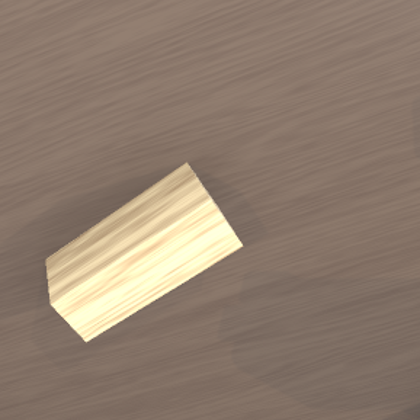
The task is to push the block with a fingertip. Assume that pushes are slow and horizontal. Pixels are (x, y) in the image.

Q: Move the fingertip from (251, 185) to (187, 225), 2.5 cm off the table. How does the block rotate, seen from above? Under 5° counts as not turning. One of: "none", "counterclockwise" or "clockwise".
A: none
